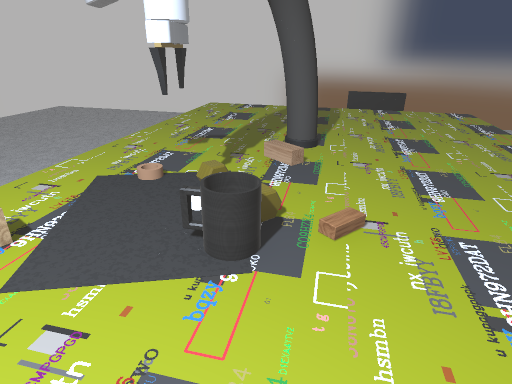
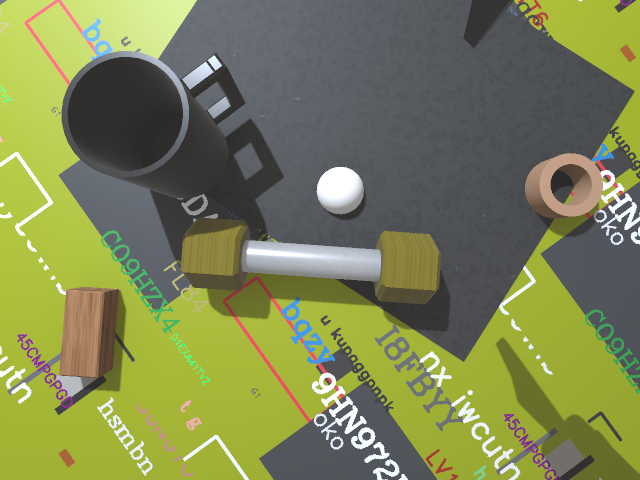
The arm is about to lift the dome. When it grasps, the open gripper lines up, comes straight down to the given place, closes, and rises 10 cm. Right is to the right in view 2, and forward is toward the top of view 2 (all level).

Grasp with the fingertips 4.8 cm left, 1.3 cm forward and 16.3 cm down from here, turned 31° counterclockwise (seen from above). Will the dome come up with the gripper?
No
